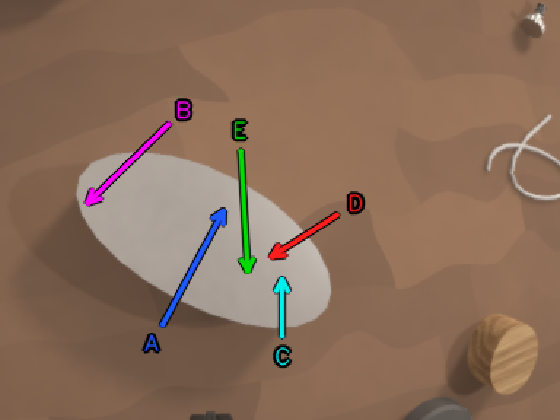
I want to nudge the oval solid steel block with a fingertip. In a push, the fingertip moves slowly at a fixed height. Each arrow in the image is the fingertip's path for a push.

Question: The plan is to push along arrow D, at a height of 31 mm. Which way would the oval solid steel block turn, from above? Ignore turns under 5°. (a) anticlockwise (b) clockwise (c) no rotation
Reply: b
